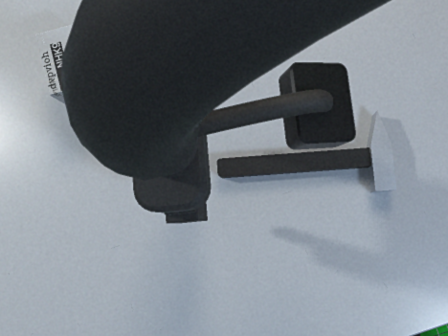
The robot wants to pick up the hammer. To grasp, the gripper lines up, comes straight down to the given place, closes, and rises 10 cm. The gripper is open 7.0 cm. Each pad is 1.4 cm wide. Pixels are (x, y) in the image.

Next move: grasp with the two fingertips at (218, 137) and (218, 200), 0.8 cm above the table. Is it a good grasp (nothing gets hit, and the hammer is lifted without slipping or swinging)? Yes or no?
No
